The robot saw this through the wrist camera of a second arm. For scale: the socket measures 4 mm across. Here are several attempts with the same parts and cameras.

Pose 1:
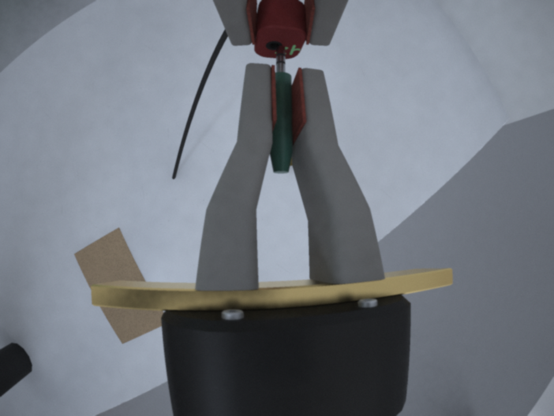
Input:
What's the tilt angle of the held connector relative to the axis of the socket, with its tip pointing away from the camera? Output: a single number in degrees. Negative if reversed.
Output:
0

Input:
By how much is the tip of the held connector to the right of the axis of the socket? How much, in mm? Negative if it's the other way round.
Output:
3

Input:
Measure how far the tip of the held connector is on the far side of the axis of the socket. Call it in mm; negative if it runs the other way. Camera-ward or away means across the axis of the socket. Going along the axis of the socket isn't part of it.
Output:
0
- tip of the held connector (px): [280, 47]
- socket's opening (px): [274, 45]
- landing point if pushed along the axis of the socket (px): [280, 46]
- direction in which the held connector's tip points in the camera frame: [0.00, -1.00, 0.01]

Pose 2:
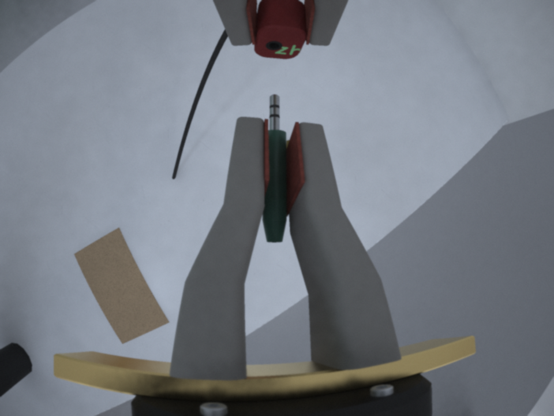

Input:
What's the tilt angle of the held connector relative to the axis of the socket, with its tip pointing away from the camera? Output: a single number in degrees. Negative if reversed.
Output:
0

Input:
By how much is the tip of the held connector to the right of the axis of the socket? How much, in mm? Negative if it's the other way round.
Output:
0

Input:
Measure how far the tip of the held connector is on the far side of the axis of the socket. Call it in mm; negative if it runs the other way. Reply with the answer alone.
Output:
-2
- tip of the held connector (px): [274, 95]
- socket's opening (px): [274, 45]
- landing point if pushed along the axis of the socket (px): [274, 42]
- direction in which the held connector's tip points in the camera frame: [0.00, -1.00, 0.01]

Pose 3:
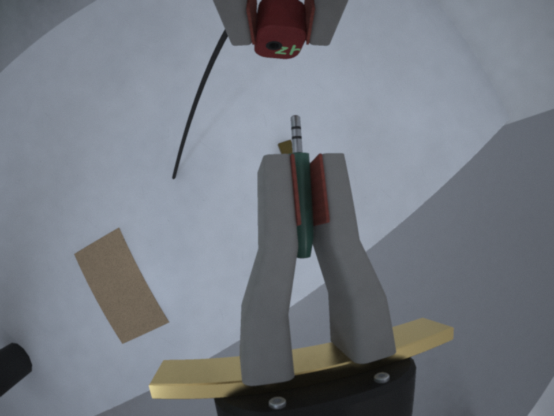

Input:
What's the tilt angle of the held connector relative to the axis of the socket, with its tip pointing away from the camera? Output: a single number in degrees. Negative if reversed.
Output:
-4

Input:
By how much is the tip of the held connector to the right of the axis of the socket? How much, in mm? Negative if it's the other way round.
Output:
8

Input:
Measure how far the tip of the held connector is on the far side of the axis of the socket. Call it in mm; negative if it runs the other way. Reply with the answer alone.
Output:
2
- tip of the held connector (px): [295, 116]
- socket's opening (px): [274, 45]
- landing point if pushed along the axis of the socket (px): [293, 48]
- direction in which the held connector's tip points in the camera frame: [-0.06, -1.00, -0.06]

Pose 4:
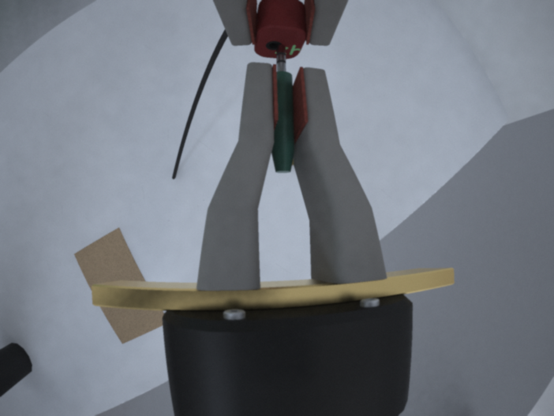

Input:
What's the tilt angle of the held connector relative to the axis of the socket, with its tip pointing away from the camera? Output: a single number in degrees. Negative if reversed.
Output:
-1

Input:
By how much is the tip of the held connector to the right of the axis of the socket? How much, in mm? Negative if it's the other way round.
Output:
3

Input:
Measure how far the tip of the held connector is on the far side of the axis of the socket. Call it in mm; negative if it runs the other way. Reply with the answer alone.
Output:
0
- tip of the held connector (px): [280, 46]
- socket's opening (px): [274, 45]
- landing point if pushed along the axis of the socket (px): [280, 45]
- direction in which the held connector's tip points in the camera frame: [-0.01, -1.00, 0.00]
